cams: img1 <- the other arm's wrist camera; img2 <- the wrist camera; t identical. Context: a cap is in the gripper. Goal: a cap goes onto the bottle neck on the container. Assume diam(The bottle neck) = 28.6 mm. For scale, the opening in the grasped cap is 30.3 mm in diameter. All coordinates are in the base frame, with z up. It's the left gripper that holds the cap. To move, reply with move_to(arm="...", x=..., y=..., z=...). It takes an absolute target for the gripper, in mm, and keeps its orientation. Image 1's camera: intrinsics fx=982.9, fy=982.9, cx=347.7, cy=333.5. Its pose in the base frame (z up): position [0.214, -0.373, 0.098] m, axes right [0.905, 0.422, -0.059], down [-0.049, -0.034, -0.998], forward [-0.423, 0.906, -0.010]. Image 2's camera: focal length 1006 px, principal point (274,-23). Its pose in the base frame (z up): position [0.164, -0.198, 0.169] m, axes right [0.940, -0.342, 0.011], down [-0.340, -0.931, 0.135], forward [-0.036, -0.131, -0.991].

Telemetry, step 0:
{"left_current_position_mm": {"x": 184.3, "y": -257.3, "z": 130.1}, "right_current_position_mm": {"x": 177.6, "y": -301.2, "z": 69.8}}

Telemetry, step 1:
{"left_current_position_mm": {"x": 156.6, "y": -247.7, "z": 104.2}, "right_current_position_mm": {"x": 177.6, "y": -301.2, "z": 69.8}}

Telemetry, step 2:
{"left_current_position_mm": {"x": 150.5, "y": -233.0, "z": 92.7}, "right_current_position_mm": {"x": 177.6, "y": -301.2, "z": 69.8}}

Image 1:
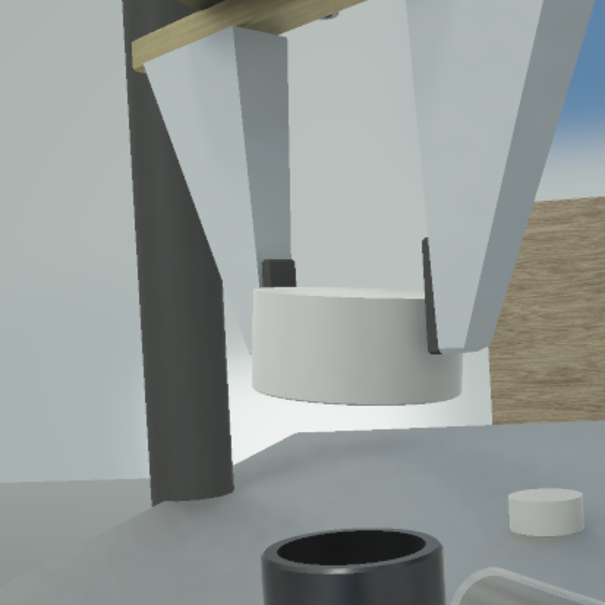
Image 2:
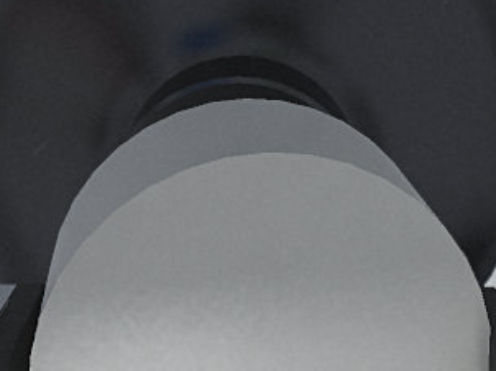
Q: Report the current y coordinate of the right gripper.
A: -301.2 mm
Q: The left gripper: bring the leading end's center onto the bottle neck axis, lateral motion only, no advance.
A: move_to(arm="left", x=148.7, y=-234.5, z=92.7)
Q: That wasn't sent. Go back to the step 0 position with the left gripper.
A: move_to(arm="left", x=184.3, y=-257.3, z=130.1)
